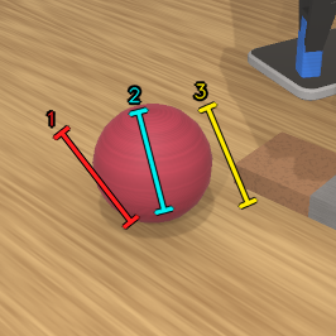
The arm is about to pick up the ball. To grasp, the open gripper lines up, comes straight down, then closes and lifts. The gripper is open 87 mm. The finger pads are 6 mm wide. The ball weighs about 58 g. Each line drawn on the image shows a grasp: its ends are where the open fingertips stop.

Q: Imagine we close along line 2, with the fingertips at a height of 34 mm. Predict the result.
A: It's held firmly, and lifts cleanly.
